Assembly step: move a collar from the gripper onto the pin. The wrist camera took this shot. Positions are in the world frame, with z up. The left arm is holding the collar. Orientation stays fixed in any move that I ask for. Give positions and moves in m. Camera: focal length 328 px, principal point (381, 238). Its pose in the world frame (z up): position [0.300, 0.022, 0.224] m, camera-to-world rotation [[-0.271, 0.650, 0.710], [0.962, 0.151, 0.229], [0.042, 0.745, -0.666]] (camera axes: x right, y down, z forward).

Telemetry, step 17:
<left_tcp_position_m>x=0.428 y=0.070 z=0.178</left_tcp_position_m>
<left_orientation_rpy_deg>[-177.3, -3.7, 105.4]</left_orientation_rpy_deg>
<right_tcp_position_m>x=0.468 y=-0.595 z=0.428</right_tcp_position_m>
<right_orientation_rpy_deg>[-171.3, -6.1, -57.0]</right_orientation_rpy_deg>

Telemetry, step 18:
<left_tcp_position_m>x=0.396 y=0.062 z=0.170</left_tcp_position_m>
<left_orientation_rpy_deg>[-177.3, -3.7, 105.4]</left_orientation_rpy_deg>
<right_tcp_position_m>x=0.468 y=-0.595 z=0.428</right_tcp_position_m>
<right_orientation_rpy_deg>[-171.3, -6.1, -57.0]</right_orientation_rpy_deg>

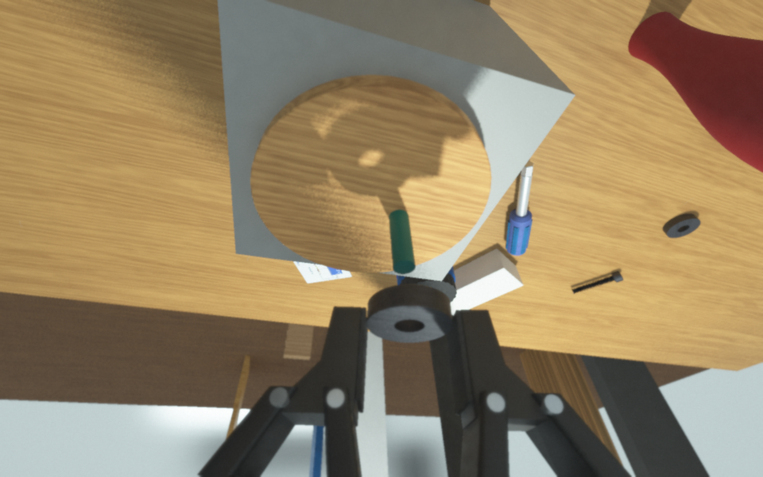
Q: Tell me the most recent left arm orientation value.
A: [-177.3, -3.7, 105.4]
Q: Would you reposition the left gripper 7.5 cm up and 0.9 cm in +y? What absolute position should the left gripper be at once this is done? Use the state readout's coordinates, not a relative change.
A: x=0.396 y=0.071 z=0.245
